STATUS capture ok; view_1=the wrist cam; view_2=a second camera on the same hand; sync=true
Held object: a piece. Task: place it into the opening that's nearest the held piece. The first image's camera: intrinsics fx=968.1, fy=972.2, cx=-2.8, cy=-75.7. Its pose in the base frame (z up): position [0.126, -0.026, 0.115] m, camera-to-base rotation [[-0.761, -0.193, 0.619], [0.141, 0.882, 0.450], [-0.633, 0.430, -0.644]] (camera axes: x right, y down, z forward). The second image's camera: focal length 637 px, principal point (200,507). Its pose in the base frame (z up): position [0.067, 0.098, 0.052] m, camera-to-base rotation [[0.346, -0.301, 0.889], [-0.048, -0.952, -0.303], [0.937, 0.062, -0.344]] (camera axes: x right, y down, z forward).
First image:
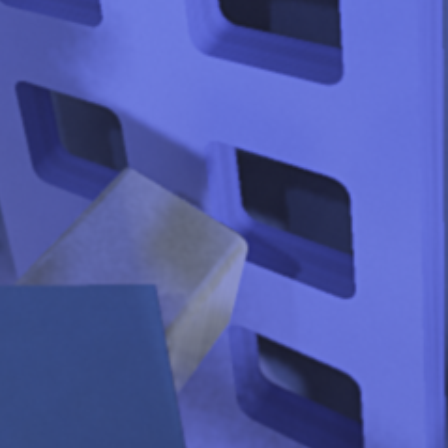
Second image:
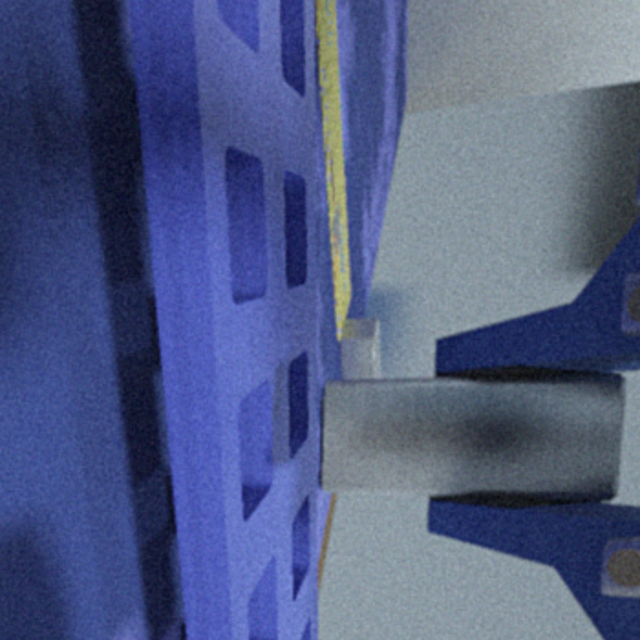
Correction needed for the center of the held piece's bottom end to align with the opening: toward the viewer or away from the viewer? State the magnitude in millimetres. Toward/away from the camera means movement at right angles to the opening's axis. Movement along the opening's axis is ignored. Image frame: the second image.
9.0 mm toward
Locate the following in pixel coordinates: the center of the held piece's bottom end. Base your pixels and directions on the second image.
(326,436)
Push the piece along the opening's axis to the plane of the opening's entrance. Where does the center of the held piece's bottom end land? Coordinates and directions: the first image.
(216,195)
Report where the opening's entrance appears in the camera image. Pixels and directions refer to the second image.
(257,448)
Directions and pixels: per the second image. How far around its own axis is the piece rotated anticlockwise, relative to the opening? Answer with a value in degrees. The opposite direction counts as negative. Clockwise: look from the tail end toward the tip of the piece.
-16
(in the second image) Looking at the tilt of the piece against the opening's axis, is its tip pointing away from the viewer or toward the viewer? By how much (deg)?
1° toward
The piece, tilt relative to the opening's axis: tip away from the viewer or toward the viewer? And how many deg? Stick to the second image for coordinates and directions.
1° toward
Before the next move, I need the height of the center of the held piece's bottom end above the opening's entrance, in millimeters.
10.3
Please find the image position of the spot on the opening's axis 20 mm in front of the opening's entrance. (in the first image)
(205,321)
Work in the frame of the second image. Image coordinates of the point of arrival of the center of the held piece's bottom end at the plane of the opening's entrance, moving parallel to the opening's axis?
(270,435)
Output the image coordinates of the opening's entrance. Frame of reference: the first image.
(278,219)
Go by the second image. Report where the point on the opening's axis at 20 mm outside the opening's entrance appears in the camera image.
(377,452)
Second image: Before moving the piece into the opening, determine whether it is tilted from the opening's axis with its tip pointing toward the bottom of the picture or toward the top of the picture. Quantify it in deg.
1° down
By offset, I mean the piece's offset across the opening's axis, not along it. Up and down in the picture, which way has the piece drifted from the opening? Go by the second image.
Up
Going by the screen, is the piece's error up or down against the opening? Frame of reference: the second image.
The error is up on the screen.
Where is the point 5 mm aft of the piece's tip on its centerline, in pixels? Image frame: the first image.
(159,266)
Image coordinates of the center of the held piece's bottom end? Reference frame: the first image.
(179,242)
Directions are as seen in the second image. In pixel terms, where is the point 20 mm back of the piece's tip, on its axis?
(446,437)
